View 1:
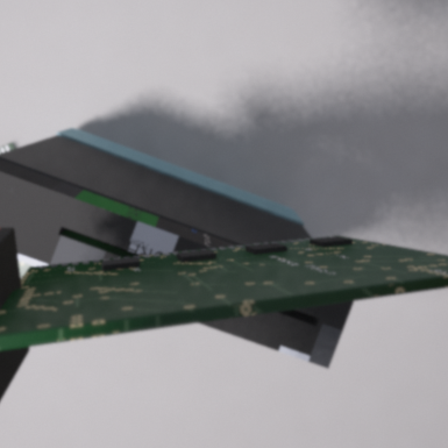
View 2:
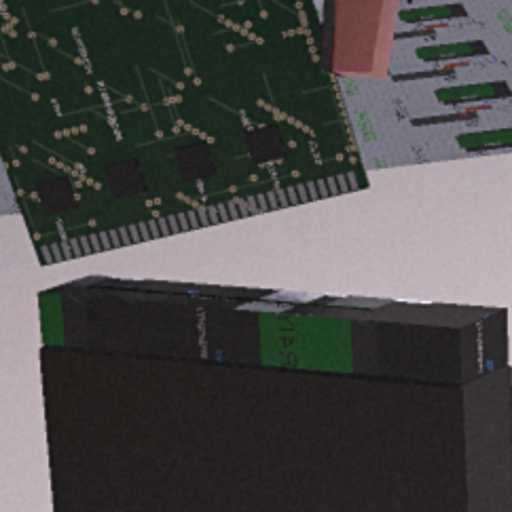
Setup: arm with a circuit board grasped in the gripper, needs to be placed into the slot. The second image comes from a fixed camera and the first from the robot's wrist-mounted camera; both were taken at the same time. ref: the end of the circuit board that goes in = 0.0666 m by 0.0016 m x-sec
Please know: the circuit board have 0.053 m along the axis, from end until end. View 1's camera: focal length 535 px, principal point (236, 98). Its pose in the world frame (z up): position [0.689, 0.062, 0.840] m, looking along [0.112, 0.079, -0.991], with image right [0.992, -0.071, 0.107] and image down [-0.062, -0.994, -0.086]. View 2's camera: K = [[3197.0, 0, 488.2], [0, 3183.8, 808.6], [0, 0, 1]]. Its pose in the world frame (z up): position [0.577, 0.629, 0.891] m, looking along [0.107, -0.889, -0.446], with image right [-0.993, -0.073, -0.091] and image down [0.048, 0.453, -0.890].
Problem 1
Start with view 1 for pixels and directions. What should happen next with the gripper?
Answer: Tilt the circuit board's rear end 12° left and 11° away from the camera, pivoting on its leading end. Turn it 23° clockwise, as seen from its rear end. Shift the circuit board 0.9 mm left and 10.8 mm away from the camera. Then slide it straight in.
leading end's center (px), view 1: (196, 253)
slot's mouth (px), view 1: (191, 277)
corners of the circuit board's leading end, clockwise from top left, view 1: (36, 266), (332, 235), (333, 243), (36, 274)
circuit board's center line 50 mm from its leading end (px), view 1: (276, 298)
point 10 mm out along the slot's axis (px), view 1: (190, 292)
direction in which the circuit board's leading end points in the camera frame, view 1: [-0.27, 0.16, 0.95]
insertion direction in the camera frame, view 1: [-0.07, -0.02, 1.00]
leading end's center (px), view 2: (204, 226)
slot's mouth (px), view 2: (228, 297)
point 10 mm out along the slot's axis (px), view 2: (225, 247)
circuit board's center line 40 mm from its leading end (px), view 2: (137, 28)
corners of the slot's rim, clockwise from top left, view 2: (89, 287), (95, 285), (374, 308), (368, 310)
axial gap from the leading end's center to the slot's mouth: 16.1 mm
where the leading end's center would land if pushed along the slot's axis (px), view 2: (209, 309)
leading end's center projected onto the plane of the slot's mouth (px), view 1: (196, 233)
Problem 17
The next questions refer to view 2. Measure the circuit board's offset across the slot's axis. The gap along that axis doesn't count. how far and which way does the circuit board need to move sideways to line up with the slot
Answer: 3.8 mm right
